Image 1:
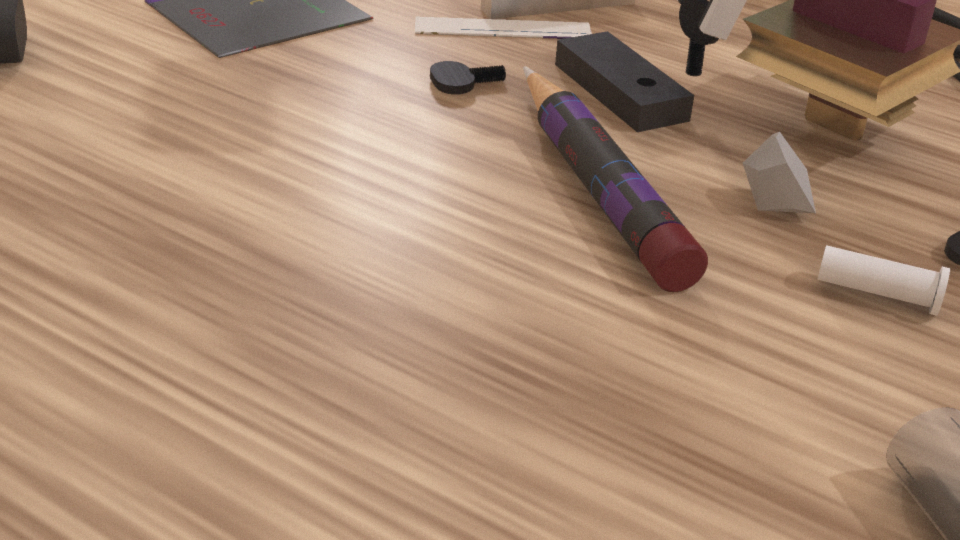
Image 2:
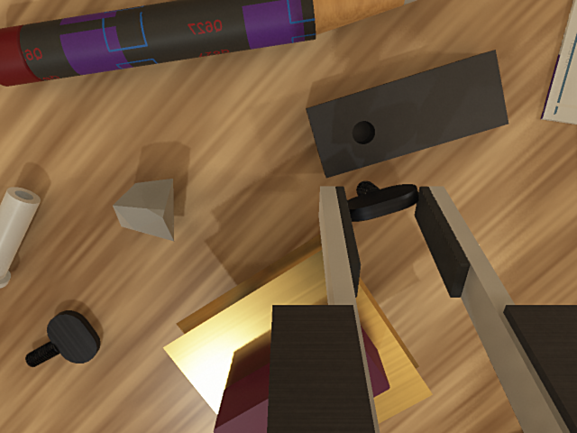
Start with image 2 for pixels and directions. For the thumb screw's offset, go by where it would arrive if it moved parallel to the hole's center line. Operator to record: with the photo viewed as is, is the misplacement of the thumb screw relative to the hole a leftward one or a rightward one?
Rightward
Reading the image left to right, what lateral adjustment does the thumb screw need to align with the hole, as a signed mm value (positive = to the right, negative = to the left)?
-1 mm
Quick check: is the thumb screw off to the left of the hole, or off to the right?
It's off to the right.
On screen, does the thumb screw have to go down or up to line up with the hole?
Up
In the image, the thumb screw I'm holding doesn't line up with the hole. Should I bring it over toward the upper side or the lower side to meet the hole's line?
upper
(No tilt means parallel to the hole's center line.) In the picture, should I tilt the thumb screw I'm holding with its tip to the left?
No
